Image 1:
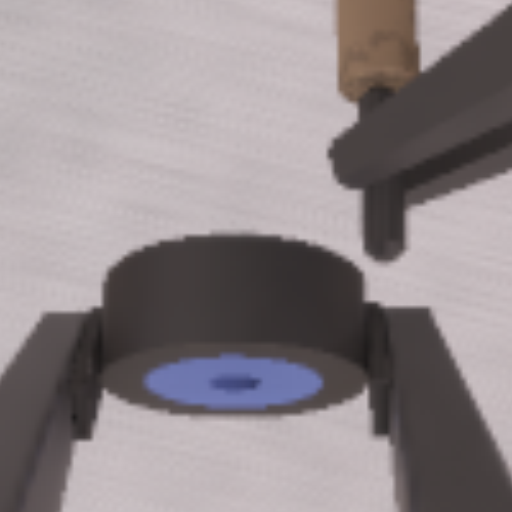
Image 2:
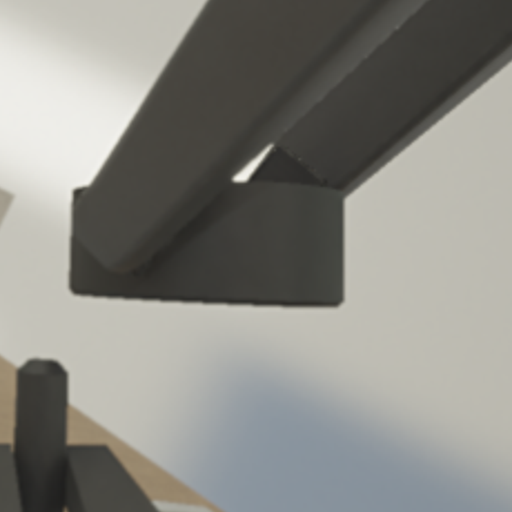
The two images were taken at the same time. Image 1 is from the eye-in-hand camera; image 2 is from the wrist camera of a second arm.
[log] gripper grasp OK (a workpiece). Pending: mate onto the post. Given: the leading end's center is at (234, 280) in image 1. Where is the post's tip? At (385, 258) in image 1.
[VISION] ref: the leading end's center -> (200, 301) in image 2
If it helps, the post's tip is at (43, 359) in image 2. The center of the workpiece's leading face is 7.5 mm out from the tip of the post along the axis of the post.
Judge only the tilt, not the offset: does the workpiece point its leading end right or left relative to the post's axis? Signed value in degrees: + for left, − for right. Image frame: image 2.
0
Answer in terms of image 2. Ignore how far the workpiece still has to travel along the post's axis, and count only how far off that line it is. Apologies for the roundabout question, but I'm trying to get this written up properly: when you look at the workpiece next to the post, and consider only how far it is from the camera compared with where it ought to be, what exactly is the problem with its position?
It's too far from the camera
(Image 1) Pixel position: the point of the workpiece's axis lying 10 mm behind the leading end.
(234, 352)
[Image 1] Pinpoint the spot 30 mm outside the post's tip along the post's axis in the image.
(393, 465)
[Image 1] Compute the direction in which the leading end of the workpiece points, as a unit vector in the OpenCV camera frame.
[0.01, -0.93, 0.37]
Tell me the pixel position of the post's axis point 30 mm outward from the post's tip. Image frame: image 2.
(51, 112)
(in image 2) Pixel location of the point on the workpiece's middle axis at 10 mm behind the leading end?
(201, 226)
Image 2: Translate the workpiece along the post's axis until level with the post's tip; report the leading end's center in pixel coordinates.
(199, 358)
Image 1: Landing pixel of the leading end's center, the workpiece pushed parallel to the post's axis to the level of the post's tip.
(234, 229)
